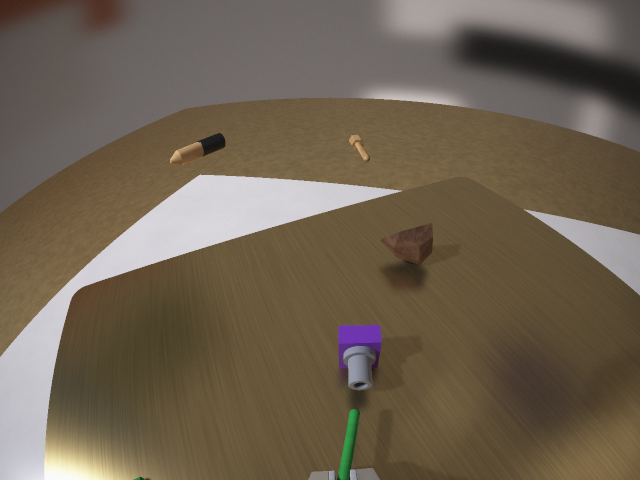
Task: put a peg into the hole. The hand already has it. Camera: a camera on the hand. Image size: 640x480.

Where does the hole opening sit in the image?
(360,385)
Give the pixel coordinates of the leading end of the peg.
(355,410)
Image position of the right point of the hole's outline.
(367,385)
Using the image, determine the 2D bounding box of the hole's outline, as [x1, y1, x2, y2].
[353, 382, 367, 388]
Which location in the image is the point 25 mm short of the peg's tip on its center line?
(344,471)
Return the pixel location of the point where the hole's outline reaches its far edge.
(360,388)
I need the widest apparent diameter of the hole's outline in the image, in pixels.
13 px
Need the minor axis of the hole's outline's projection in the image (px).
5 px
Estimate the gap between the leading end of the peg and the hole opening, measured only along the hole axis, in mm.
11.3 mm
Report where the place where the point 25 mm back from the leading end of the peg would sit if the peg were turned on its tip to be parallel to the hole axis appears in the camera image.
(355,471)
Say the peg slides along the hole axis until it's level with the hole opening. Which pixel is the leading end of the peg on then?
(354,385)
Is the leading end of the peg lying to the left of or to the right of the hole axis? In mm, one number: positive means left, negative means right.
+2.3
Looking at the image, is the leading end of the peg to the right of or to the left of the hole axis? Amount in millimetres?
left, 2.3 mm
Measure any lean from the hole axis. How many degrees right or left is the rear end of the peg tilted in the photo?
9° left.
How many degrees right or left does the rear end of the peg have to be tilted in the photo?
9° right.
